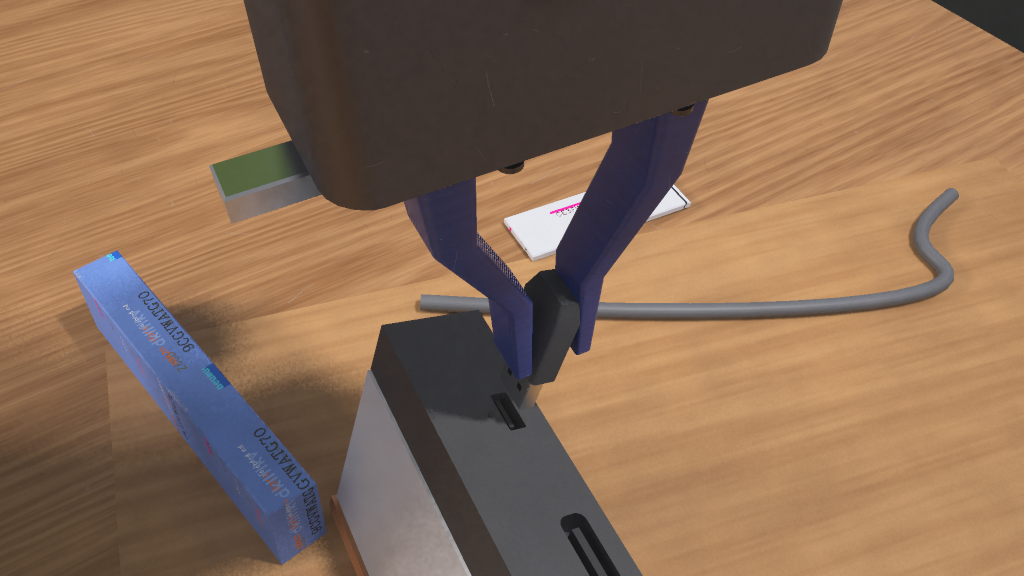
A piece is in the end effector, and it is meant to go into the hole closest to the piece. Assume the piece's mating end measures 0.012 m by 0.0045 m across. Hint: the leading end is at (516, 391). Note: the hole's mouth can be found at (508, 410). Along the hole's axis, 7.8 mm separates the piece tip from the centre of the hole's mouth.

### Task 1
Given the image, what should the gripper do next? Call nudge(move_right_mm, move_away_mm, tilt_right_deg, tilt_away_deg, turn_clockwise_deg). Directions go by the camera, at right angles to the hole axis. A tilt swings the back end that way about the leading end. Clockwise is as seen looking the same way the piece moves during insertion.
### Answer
nudge(0.0, 0.0, 0, 0, 0)
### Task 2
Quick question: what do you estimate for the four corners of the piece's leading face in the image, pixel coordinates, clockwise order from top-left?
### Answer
(498, 376), (513, 373), (533, 407), (519, 410)
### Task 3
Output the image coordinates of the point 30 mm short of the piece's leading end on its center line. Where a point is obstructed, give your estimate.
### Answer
(549, 310)
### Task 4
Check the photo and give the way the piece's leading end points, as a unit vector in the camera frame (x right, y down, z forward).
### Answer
[-0.27, 0.73, 0.63]
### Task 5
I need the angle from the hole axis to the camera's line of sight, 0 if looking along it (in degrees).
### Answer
43 degrees
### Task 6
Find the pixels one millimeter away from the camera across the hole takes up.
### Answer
2.7
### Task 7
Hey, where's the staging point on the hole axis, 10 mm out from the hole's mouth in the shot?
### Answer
(518, 386)
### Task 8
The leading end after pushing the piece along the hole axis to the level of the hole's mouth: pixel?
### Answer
(508, 410)
